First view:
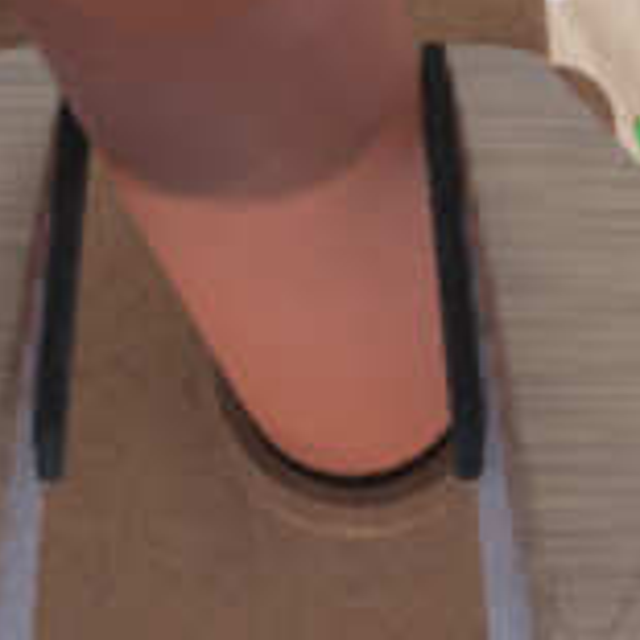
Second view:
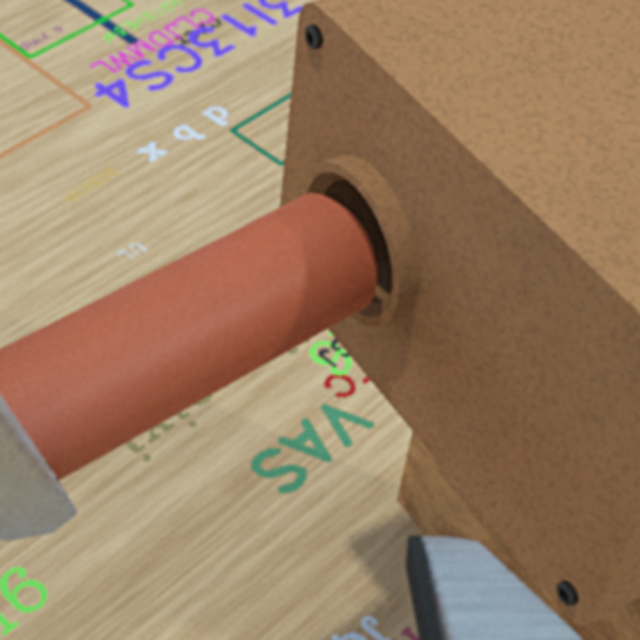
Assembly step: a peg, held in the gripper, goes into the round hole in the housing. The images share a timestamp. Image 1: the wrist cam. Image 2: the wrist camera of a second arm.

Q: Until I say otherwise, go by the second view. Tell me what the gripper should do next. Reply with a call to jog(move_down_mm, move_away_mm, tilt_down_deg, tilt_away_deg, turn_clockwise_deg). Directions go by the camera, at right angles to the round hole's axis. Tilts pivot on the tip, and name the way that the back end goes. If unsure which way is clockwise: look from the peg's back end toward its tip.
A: jog(0.0, 0.0, -6, 5, 0)
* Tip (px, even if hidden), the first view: (354, 356)
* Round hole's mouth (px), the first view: (354, 359)
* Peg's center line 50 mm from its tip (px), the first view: (285, 174)
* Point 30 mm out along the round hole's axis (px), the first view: (368, 259)
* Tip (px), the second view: (341, 247)
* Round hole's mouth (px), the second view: (347, 245)
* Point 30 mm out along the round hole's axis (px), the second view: (190, 306)
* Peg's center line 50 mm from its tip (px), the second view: (90, 381)
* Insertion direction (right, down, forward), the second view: [0.87, -0.34, 0.35]
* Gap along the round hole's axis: 0.001 m
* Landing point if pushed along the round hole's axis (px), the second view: (348, 245)
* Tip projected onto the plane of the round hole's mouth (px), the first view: (354, 359)
